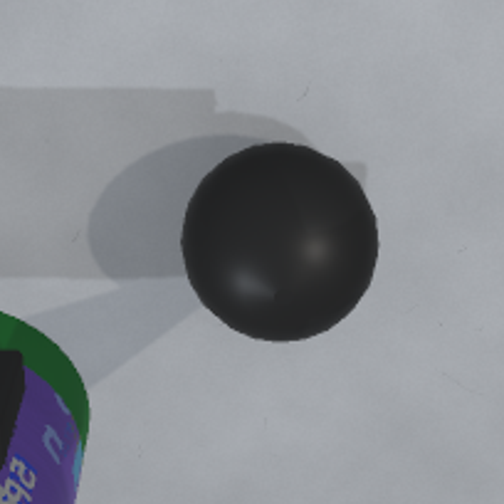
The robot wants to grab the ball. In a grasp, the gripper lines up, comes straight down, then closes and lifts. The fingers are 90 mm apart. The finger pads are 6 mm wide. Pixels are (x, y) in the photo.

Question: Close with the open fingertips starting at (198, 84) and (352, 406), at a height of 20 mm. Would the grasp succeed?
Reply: Yes.
